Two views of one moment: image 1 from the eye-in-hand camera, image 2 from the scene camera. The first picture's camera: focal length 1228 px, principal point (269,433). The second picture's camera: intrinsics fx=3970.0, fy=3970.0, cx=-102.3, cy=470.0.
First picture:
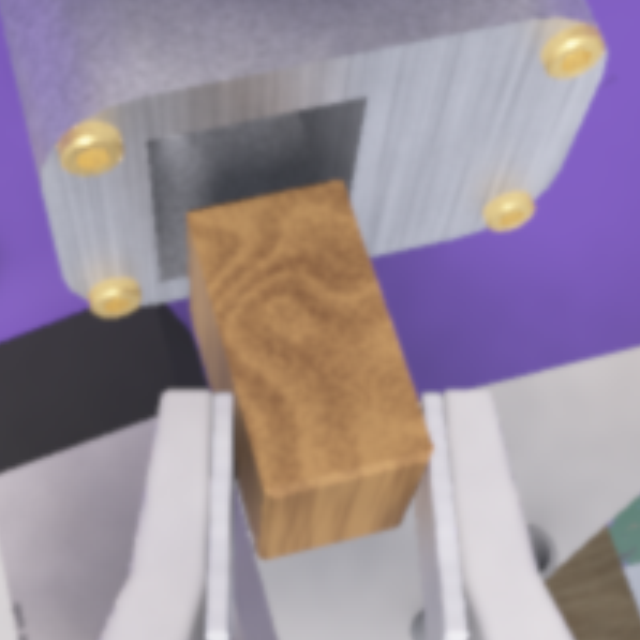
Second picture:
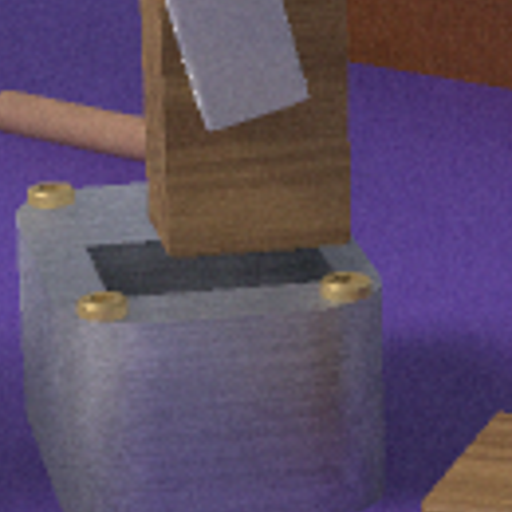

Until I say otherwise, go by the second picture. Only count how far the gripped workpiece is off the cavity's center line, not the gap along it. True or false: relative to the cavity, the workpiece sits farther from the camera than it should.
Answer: True
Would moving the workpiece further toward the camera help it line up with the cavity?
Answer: Yes
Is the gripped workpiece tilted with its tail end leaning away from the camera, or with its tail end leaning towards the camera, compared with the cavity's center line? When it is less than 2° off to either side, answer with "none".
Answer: none
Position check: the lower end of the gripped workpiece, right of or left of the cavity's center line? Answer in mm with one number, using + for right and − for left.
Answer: 5
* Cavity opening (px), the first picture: (254,197)
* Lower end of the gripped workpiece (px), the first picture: (259,246)
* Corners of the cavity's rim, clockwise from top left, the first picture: (146,141), (367,96), (341,242), (159,282)
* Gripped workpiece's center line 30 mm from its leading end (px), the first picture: (333,486)
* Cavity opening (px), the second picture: (209,262)
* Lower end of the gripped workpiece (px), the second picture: (248,234)
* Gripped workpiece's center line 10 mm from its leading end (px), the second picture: (246,158)
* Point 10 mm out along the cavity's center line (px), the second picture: (207,186)
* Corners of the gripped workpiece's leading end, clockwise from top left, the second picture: (155,223), (320,210), (344,245), (173,258)
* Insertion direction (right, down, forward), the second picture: [0.06, 0.94, 0.34]
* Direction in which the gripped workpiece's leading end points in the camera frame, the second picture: [0.06, 0.94, 0.34]
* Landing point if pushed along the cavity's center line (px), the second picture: (249,260)
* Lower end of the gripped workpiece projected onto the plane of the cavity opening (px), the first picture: (252,221)
